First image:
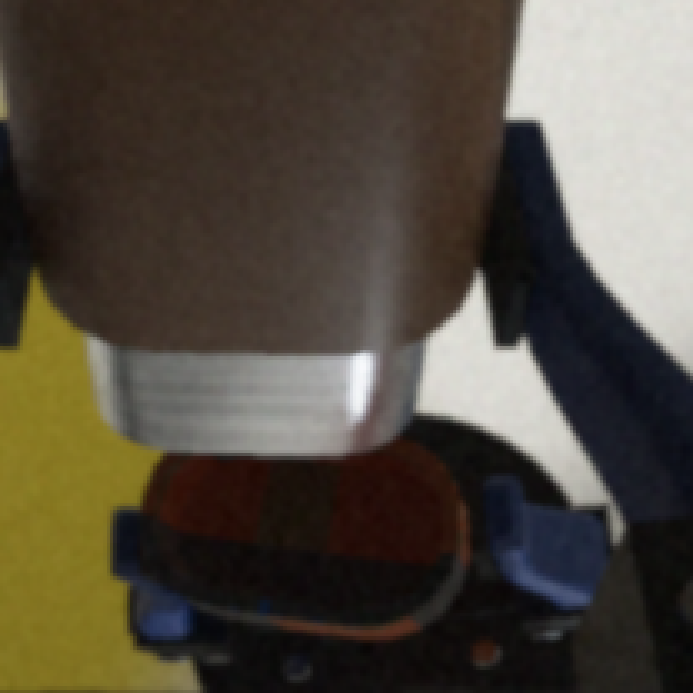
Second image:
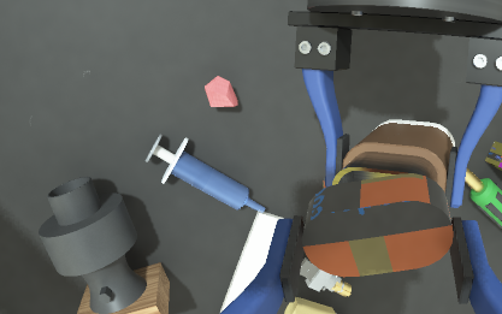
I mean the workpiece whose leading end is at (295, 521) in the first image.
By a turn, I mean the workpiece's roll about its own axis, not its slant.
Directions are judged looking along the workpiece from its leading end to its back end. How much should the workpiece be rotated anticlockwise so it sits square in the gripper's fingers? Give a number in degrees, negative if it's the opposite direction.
11.8

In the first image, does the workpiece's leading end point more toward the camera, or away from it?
Toward

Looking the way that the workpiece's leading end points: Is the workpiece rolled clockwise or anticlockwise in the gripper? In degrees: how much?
11.8° anticlockwise

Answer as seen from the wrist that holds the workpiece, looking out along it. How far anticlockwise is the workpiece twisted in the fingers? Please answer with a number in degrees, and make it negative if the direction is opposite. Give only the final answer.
11.8

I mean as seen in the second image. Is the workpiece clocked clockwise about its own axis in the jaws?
No
